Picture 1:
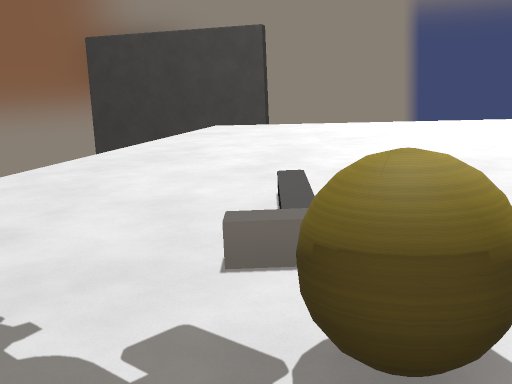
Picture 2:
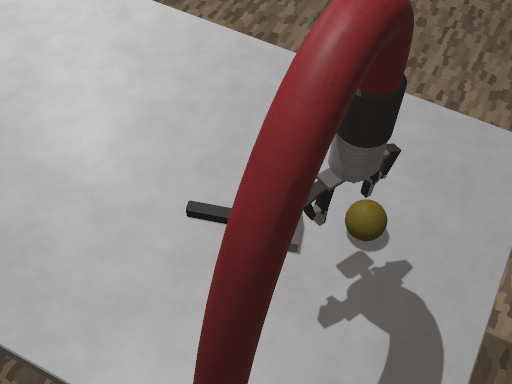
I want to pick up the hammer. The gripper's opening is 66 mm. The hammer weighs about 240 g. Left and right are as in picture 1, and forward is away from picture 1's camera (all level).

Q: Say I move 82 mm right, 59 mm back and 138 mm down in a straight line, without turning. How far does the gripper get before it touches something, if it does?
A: About 115 mm
